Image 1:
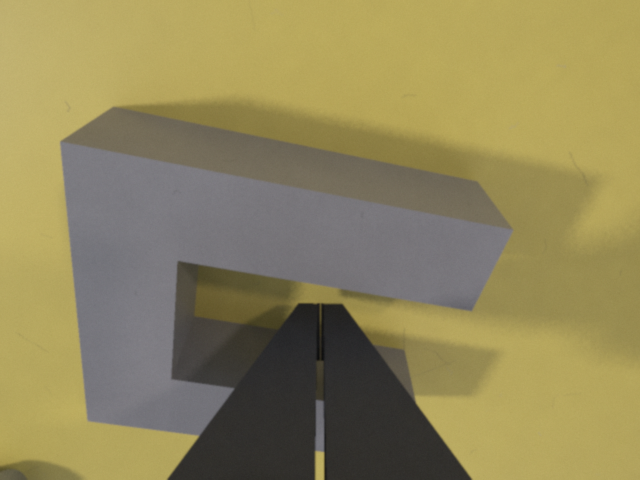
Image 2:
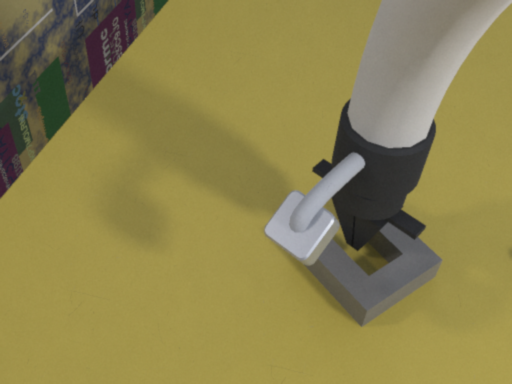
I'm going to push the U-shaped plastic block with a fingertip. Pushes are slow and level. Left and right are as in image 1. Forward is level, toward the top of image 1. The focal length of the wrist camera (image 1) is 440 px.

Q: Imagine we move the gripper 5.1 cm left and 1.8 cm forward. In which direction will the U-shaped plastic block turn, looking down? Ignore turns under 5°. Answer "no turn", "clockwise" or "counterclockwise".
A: no turn
